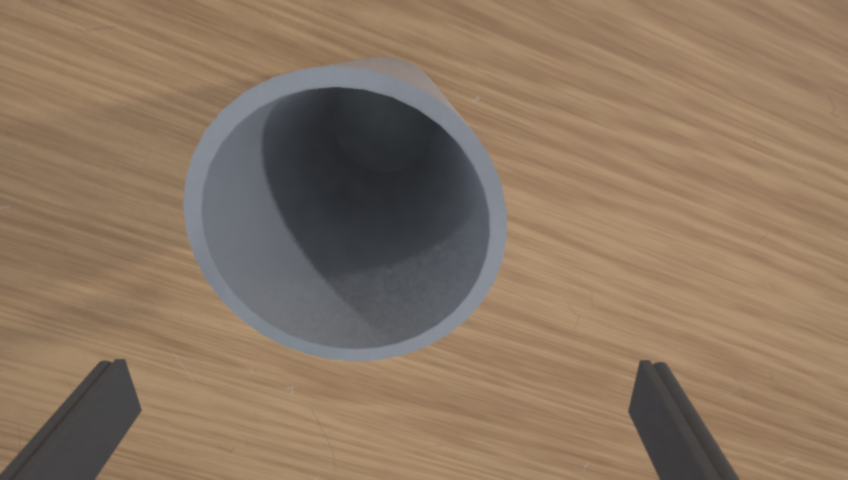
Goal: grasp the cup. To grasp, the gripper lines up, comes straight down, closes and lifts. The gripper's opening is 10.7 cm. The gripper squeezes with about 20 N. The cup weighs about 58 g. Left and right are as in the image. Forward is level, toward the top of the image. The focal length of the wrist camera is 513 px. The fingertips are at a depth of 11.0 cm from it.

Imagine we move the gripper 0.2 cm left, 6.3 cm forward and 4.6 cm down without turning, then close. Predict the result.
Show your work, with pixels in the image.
Open fingertips: (157, 49) and (602, 47)
Their height above the table: 6.5 cm
Way in: clear.
The fingers overlap it by 3.7 cm from their tips.
They meet a corner or a slope.
That's too steep for friction to hold.
Answer: It slips out as the fingers close.
